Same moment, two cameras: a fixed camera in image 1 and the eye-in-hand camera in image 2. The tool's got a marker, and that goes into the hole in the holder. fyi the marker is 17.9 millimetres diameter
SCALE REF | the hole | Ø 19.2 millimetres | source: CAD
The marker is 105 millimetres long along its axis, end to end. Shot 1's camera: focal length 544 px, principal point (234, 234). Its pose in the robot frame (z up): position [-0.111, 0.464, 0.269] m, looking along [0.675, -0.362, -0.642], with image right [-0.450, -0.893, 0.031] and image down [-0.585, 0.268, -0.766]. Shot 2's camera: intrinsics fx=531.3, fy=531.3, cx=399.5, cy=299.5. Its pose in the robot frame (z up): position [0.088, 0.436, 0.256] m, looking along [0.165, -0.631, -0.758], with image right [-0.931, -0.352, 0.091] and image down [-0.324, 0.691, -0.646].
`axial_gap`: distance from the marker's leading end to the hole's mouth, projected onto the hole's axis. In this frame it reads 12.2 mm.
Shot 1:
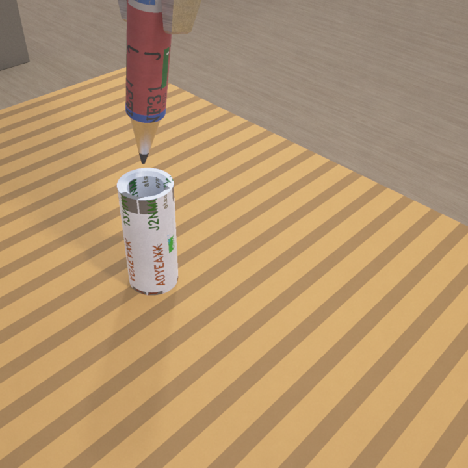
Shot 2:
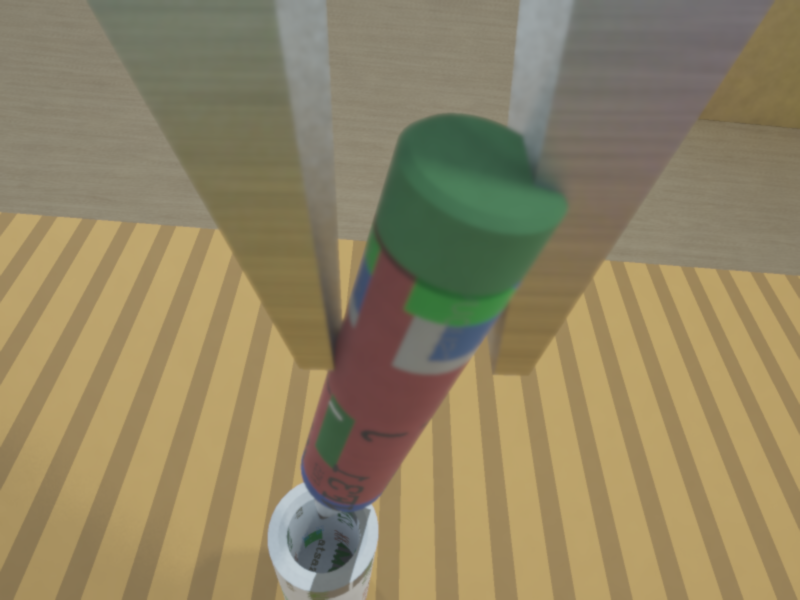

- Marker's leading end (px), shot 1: (143, 163)
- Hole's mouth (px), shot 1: (145, 183)
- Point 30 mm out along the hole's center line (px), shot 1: (140, 130)
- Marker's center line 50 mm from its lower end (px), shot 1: (147, 72)
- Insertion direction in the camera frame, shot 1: [-0.03, 0.77, 0.64]
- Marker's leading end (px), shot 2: (322, 515)
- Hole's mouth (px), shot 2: (323, 531)
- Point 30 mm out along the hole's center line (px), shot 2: (321, 487)
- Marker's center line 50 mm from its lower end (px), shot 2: (366, 421)
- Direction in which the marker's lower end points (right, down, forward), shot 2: [-0.26, 0.62, 0.74]
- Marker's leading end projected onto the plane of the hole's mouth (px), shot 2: (323, 531)
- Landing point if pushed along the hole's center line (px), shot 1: (145, 183)
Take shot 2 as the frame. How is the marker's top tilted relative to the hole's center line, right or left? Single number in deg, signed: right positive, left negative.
10
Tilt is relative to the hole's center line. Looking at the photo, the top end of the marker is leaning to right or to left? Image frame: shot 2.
right
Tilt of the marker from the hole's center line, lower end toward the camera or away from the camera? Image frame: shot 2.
Away
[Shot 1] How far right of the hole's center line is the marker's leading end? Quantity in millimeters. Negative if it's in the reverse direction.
-0.2
